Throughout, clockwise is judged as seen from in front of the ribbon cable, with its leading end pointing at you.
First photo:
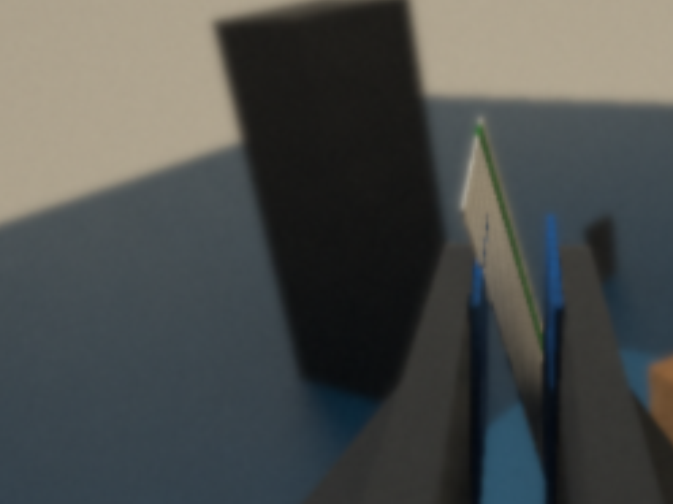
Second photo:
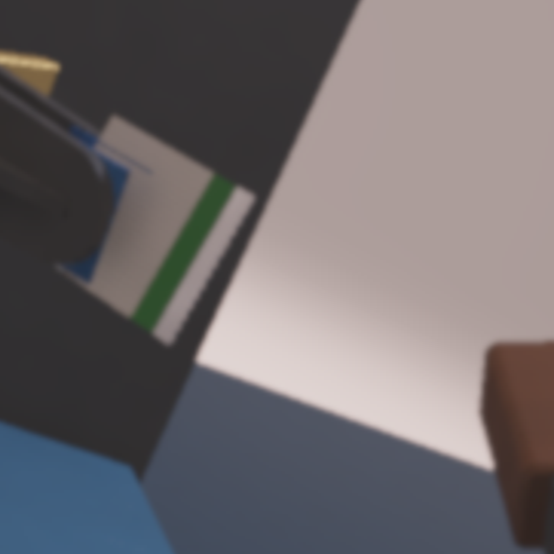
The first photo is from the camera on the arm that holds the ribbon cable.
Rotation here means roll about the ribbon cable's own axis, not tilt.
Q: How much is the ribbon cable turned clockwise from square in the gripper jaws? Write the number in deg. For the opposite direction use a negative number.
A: +16.0
